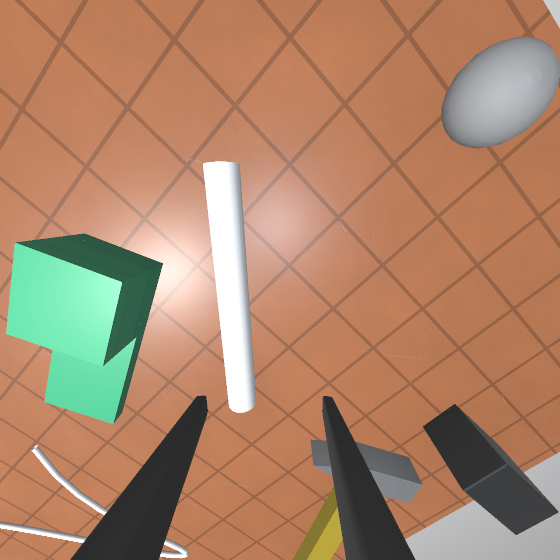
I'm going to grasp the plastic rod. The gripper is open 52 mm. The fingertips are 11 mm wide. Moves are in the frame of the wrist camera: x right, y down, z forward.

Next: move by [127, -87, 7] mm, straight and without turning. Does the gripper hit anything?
No

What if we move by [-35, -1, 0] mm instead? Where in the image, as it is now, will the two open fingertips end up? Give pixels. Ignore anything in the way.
[129, 402] and [244, 402]

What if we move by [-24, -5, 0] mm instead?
[155, 393] and [269, 394]
